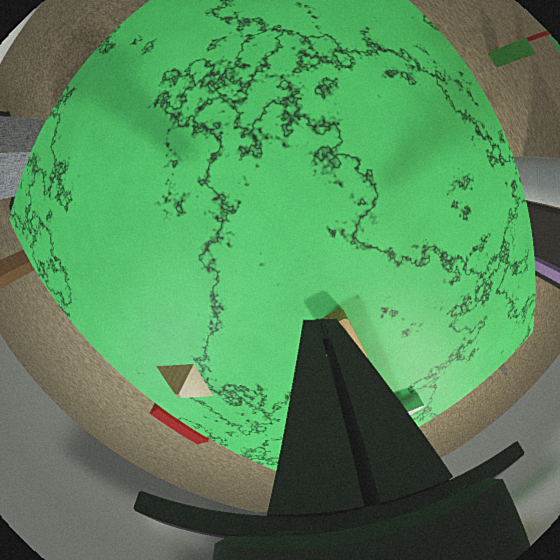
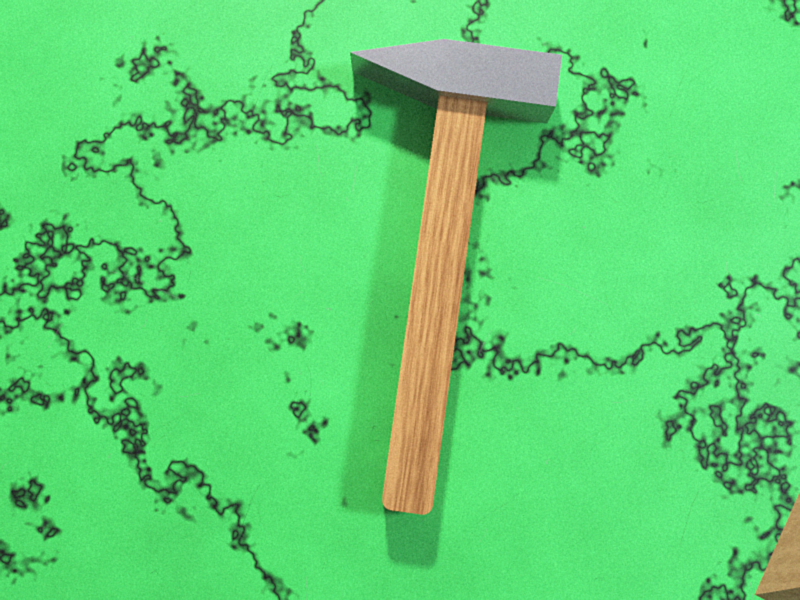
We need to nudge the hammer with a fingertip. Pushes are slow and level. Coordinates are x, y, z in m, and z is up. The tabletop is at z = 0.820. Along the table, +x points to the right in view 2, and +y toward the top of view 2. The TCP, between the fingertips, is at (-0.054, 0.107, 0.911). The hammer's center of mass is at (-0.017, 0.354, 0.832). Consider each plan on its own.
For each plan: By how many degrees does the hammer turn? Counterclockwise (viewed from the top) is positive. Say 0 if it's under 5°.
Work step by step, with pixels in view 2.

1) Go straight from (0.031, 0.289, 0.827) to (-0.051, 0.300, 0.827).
Center of mass: (468, 103)
Path: (569, 238) to (399, 214)
Looking along the push, its line passes 0.058 m left of the center of mass.
Pushing on the left turns it clockwise.
Answer: -33

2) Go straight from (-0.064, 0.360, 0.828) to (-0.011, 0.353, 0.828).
Center of mass: (468, 103)
Path: (372, 94) to (480, 109)
The line of the push goes through the center of mass.
That leaves almost no lever to turn it.
Answer: 0
